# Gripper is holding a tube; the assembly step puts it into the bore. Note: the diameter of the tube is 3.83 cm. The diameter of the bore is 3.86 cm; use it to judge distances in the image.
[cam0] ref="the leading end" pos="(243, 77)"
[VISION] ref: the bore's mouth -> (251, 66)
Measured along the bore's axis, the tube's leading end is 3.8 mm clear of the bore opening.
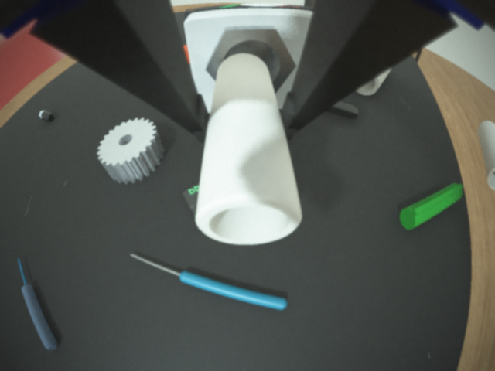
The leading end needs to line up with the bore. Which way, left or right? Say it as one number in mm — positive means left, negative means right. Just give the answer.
-7.6

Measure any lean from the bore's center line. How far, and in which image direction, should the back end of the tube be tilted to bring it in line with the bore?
2.1° to the right

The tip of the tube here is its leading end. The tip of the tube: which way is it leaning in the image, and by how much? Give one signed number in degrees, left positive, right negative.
-2.1°

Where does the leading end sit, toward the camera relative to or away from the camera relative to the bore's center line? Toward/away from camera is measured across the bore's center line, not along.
Away

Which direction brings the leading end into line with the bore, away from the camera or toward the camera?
Toward

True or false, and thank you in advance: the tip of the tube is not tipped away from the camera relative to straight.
False

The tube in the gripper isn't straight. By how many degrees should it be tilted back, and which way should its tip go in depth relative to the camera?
2.4°, tip toward the camera

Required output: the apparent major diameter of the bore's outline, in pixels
52 px

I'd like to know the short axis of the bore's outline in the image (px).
45 px

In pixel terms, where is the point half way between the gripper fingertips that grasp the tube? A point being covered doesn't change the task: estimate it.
(245, 131)

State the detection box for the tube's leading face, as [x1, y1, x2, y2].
[217, 53, 268, 98]

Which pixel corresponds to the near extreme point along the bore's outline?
(247, 43)

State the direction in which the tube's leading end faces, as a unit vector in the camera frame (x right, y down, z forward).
[-0.02, -0.79, 0.61]

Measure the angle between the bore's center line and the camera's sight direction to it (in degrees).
25.2°

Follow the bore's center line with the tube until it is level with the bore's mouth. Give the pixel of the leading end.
(242, 74)

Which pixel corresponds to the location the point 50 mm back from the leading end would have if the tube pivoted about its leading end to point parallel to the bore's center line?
(248, 117)
